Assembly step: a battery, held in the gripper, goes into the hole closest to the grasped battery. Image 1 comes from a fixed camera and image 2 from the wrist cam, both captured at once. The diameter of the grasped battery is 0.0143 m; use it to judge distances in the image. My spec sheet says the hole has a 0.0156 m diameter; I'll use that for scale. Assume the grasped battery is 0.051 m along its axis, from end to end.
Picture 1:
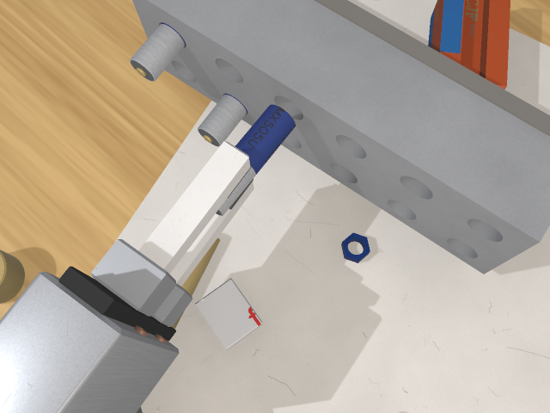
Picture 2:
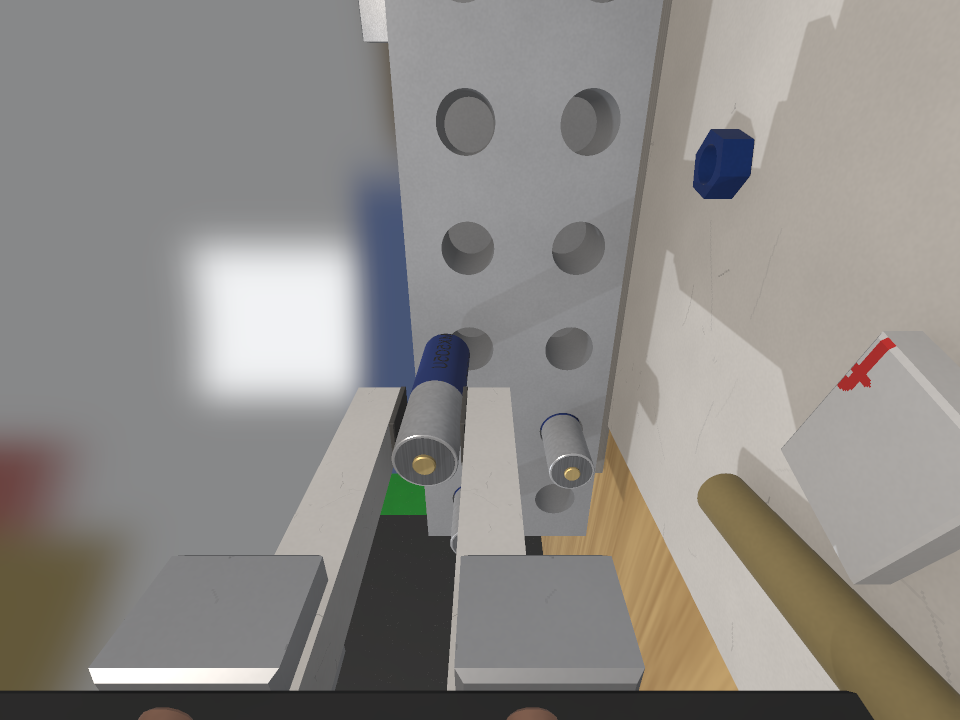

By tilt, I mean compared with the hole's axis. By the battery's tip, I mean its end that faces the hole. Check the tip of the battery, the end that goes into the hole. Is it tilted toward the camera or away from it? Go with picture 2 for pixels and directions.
Toward the camera
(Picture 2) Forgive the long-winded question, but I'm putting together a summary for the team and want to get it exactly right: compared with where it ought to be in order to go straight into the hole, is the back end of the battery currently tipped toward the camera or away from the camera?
Away
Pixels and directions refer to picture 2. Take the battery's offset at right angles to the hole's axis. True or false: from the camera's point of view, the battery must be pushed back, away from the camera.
True
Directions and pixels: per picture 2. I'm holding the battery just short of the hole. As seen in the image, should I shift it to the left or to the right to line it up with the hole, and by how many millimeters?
To the right, 7 mm
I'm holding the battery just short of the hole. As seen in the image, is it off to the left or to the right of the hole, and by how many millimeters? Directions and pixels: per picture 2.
To the left, 7 mm
